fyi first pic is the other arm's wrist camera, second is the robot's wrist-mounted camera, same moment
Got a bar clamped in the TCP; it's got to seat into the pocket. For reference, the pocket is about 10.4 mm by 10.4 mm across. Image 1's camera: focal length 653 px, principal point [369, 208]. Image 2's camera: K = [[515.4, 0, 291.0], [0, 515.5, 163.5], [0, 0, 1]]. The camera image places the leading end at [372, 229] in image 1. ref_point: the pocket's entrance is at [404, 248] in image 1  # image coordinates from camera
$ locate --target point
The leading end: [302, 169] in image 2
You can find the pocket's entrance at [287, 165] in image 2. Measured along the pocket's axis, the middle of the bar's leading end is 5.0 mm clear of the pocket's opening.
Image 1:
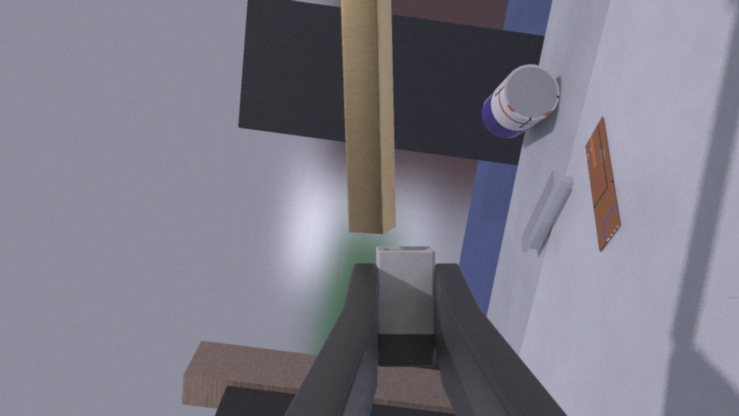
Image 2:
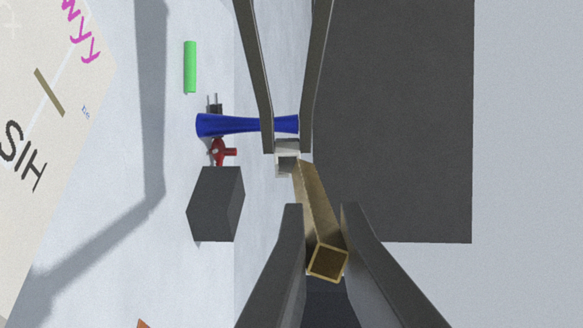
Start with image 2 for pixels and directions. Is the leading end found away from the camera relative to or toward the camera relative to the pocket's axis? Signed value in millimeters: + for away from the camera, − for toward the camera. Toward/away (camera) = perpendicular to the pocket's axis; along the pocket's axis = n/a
0.6
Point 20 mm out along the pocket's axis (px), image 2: [287, 178]
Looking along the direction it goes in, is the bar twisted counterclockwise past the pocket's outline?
No.
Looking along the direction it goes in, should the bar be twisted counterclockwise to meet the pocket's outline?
Yes.
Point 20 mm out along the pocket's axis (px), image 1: [404, 172]
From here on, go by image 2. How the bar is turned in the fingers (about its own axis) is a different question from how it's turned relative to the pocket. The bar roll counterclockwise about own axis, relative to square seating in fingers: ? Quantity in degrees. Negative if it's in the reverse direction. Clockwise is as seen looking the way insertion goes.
-21.1
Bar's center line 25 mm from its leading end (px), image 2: [305, 178]
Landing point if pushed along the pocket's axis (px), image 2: [302, 166]
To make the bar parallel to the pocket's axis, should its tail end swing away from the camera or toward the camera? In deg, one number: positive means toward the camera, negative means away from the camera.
-9.2
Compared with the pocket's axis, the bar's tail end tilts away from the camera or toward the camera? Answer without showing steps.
Toward
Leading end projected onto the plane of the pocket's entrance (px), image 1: [372, 248]
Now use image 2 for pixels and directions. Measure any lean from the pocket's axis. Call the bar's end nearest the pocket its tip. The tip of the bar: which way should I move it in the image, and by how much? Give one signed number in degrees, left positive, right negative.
-1.8°
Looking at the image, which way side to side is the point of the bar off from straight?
Left
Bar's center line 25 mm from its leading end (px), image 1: [370, 133]
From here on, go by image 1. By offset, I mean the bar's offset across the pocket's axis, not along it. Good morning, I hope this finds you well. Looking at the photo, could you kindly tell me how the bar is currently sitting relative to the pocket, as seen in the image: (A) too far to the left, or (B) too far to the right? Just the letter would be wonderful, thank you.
A
